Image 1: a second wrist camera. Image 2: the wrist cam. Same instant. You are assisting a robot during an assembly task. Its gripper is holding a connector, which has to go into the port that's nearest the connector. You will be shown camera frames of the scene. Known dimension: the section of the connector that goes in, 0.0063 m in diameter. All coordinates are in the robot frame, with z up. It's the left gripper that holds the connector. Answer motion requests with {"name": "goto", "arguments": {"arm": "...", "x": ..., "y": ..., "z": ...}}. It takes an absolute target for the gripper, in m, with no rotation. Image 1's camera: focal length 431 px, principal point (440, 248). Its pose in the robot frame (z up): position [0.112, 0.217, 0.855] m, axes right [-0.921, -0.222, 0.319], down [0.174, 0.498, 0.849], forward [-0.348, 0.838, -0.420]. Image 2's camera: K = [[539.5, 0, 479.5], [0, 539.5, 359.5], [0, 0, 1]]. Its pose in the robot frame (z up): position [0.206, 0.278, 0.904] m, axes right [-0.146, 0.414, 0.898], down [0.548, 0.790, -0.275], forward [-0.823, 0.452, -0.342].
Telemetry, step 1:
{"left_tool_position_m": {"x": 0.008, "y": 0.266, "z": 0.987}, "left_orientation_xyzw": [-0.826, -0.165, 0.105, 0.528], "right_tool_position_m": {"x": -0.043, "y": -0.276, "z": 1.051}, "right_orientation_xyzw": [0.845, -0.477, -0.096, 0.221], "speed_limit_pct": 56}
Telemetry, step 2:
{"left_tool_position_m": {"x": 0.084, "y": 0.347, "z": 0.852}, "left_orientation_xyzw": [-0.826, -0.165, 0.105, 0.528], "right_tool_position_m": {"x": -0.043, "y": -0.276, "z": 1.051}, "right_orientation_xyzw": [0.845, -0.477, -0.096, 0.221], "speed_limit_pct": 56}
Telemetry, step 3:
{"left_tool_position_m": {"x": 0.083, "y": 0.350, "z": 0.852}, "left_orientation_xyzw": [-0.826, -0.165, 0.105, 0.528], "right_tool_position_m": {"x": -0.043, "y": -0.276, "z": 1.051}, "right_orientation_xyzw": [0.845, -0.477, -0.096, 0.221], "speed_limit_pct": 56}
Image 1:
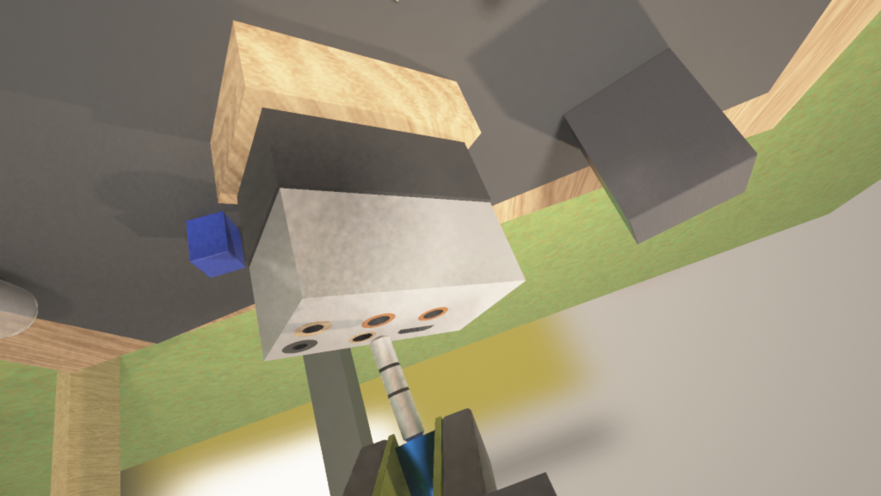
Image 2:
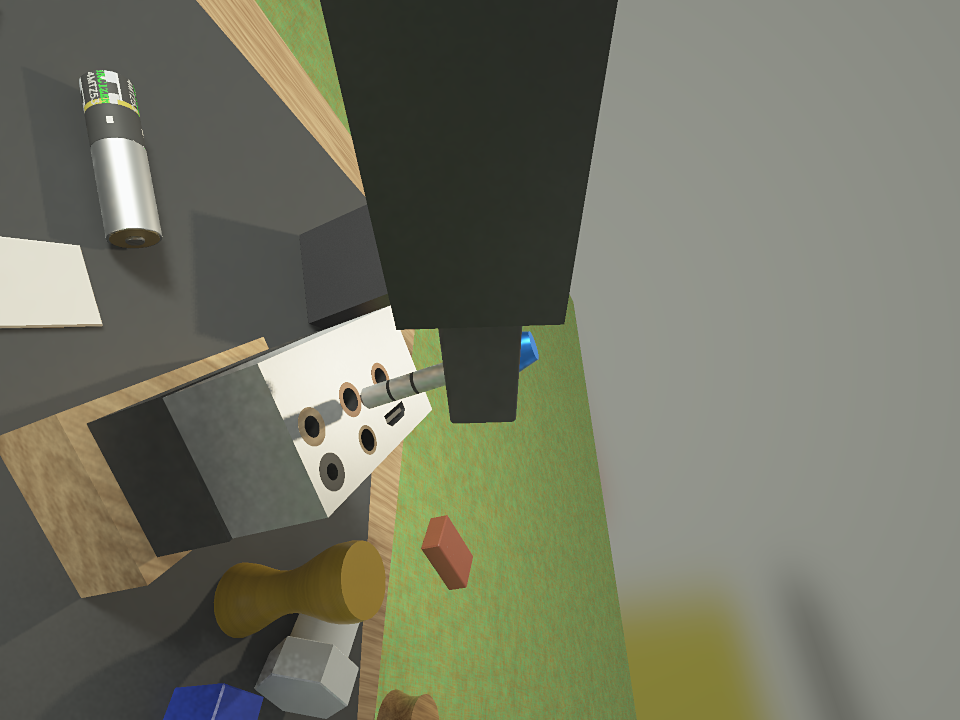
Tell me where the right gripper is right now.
{"x": -0.043, "y": -0.276, "z": 1.051}
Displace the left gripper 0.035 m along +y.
{"name": "goto", "arguments": {"arm": "left", "x": 0.083, "y": 0.385, "z": 0.852}}
